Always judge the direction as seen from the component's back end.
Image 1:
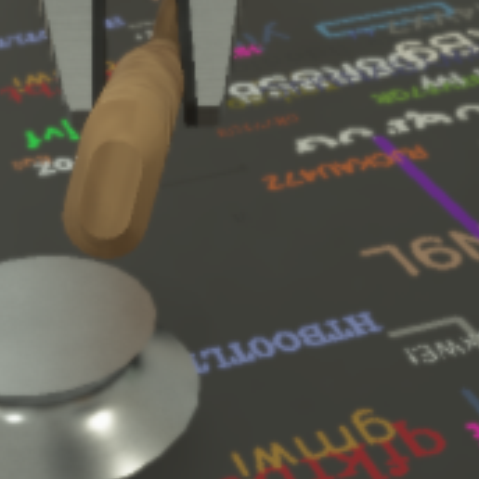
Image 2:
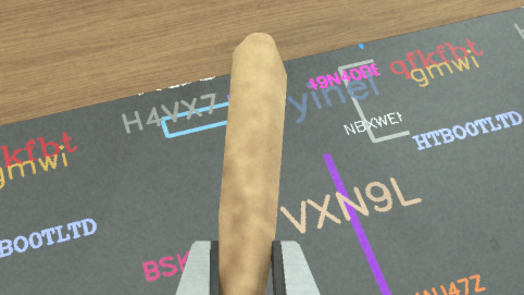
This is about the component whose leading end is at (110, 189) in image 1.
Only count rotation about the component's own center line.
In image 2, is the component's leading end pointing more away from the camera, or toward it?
Away
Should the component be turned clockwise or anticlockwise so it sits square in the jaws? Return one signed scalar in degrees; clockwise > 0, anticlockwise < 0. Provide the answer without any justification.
16.7
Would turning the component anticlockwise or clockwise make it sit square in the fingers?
Clockwise
